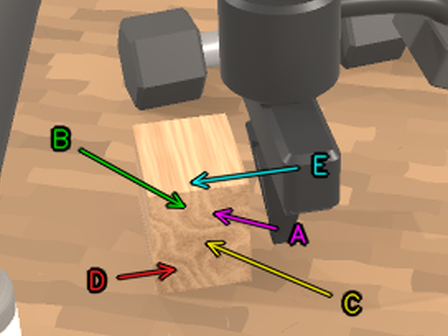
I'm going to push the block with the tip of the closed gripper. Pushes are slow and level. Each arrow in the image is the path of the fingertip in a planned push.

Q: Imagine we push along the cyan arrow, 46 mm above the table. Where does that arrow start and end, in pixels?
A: From [297, 168] to [193, 182]

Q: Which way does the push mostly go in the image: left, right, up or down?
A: left

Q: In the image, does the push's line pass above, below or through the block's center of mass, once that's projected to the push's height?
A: Through it

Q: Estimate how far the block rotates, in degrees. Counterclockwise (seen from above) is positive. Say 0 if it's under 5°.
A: 0
